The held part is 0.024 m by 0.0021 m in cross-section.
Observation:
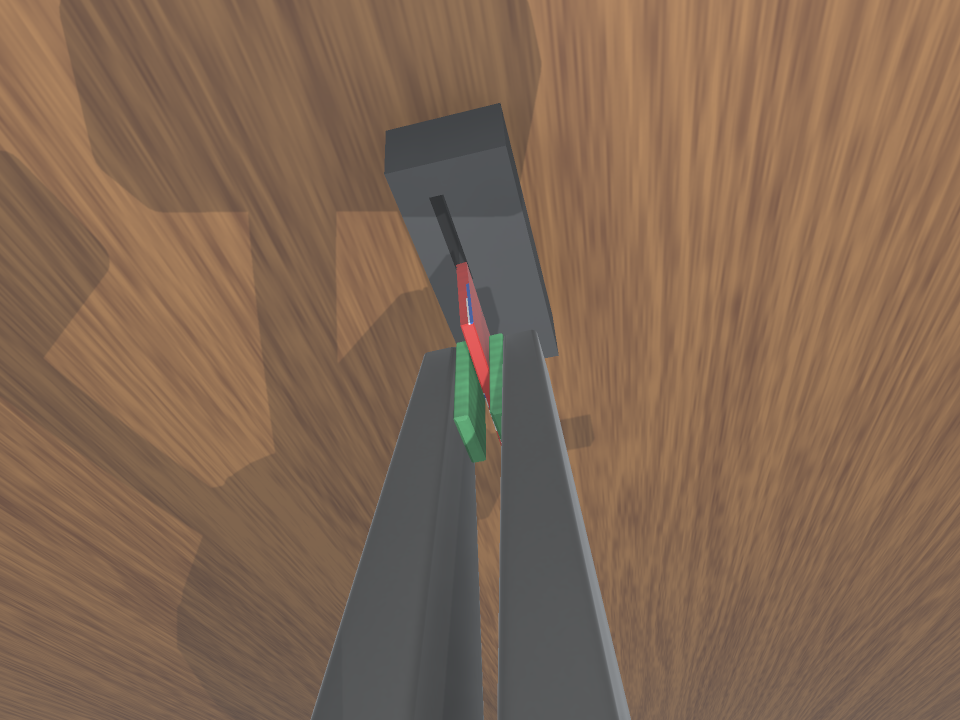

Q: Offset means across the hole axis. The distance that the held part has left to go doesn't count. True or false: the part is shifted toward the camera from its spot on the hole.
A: False
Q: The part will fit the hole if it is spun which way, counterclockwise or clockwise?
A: clockwise
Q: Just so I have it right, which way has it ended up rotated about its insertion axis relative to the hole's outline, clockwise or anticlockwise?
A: Anticlockwise
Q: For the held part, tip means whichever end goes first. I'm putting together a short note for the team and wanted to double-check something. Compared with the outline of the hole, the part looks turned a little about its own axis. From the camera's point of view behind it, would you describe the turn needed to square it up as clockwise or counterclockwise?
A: Clockwise
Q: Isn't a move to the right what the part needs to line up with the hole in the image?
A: No
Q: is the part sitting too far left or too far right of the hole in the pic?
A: too far right
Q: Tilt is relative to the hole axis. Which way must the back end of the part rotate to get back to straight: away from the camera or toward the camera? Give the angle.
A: Away from the camera, 28°
